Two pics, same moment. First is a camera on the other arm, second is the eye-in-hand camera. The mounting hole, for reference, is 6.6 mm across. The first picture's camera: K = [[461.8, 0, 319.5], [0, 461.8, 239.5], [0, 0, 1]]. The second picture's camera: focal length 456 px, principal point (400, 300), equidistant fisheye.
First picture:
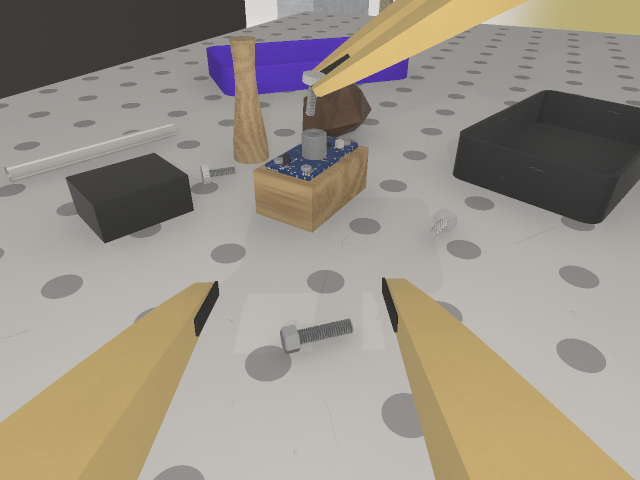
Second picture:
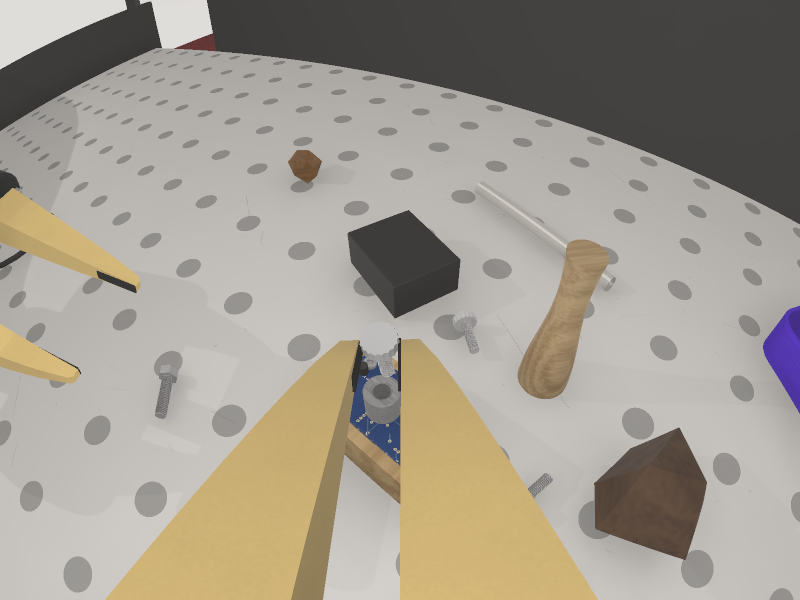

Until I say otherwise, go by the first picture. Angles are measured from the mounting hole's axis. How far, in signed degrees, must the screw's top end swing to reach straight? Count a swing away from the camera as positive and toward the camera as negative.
+4°

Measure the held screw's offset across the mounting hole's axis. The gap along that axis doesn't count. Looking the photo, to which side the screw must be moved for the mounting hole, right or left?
Right

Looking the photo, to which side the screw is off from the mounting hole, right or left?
Left

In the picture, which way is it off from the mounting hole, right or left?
left

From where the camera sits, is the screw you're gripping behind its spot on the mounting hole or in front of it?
Behind

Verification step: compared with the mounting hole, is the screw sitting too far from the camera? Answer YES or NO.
YES

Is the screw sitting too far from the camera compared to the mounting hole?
Yes

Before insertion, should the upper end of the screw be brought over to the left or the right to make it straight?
left
